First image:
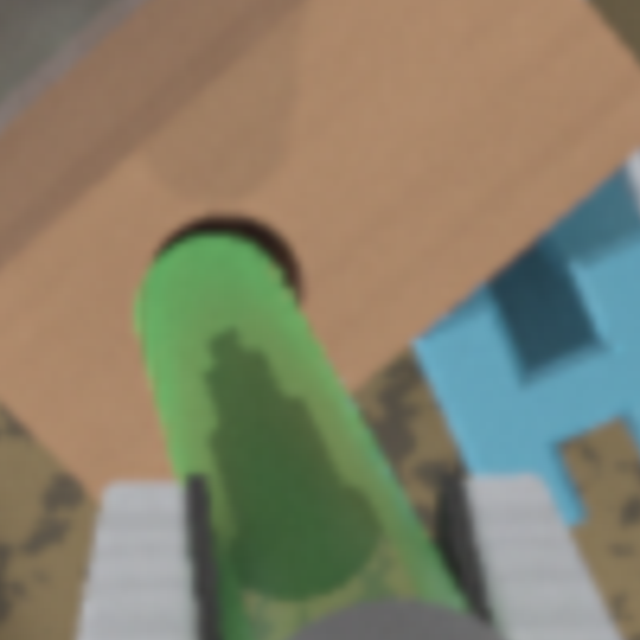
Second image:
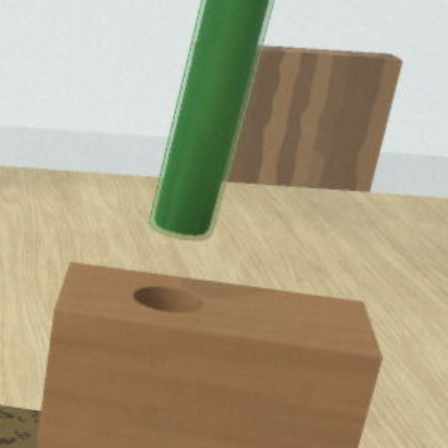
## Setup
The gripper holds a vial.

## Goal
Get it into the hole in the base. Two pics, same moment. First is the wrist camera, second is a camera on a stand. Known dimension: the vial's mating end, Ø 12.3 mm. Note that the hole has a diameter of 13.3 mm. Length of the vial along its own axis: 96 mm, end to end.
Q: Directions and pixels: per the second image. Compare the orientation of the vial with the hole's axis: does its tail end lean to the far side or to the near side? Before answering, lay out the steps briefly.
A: If it were straight, the vial would be seen about 73° from end-on
It's seen about 75° from end-on
Its tail end leans 75 - 73 = 2° to the far side, so its leading end points to the near side
Final answer: far side
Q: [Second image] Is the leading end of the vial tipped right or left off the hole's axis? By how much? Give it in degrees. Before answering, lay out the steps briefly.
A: Leading end at (179, 231)
30 mm back along its center line: (219, 72)
If it were straight, that would be at (207, 71)
The difference has a component of 11.6 px right
At about 5.77 px/mm, that's 11.6 / 5.77 = 2.0 mm
Its tail end leans asin(2.0 / 30) = 4° that way, so its leading end points left
Final answer: 4° left
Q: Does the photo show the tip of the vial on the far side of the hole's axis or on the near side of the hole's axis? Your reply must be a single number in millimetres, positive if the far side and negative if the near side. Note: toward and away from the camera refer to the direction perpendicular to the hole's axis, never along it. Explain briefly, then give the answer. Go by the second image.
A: The second image: leading end at (179, 231), hole at (167, 299)
The first image: leading end at (211, 310), hole at (224, 290)
Let g be the gap along the axis, d the offset away from the second image's camera, and s the offset to the right in the second image
s ≈ -0.1 mm
In the second image it looks 13.1 mm out along the axis: 0.94 g + 0.35 d = 13.1
In the first image it looks 1.3 mm out along the axis: 0.29 g - 0.85 d - 0.43 s = 1.3
Solving: g = 12.9 mm, d = 2.9 mm
Final answer: 2.9
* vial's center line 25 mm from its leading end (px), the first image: (244, 392)
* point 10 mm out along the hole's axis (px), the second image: (176, 250)
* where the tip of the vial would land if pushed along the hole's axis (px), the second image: (168, 294)
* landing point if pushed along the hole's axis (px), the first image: (202, 265)
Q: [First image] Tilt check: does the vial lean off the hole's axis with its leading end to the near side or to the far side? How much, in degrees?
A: 4° to the far side
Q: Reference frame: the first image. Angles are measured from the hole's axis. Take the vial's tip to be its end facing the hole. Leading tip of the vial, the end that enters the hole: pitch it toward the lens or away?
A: Toward the lens
